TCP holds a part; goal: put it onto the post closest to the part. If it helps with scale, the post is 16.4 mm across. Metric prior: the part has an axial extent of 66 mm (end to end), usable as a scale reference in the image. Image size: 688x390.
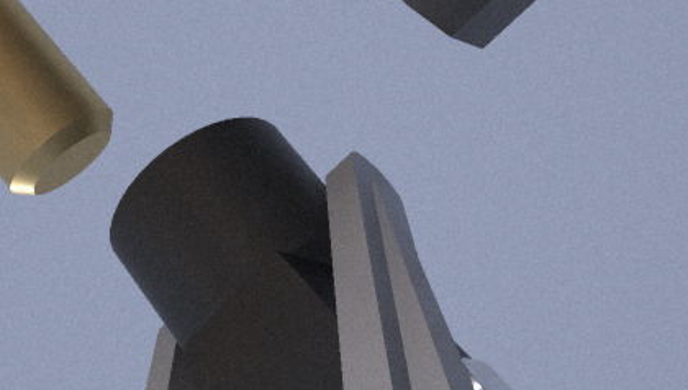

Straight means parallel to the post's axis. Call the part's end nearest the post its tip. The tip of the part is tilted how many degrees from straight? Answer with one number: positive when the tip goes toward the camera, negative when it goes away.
-20°
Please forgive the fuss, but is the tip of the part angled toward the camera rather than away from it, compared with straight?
No
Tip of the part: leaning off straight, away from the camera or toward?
Away
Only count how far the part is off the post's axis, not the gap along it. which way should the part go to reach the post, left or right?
left
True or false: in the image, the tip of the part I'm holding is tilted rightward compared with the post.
True
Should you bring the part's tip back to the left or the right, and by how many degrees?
The left, 3°
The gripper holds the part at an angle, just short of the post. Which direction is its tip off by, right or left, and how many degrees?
Right, 3 degrees
